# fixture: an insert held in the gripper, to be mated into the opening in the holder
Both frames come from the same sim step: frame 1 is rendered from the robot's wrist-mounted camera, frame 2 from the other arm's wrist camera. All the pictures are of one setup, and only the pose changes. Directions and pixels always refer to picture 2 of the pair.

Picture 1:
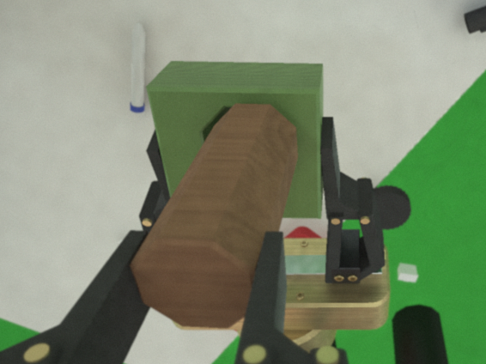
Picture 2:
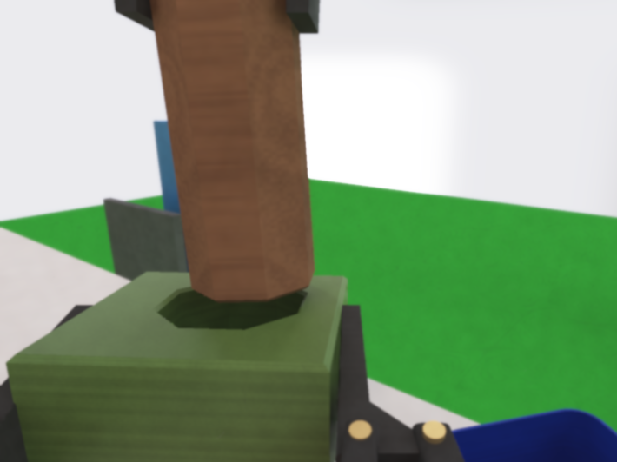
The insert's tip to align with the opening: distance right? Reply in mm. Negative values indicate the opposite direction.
-6.6
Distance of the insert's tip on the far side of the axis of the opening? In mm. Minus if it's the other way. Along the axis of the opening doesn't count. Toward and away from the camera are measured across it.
5.0
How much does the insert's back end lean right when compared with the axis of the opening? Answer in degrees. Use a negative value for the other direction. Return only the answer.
-3
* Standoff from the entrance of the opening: 3.5 mm

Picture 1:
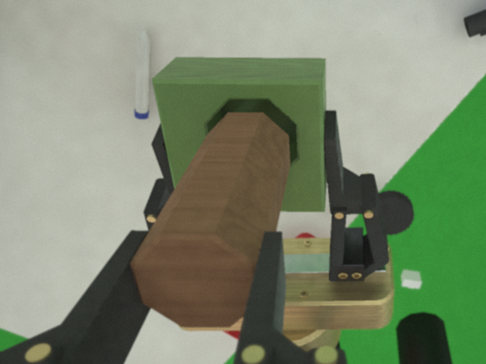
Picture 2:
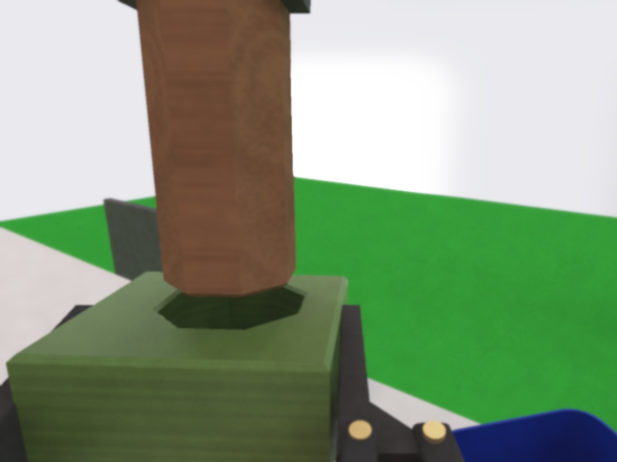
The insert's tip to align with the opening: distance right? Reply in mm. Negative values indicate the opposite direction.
0.0
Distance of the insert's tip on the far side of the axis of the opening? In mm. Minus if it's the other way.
0.0
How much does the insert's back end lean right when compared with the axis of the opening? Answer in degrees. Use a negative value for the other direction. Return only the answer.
0
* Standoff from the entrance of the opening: 6.9 mm
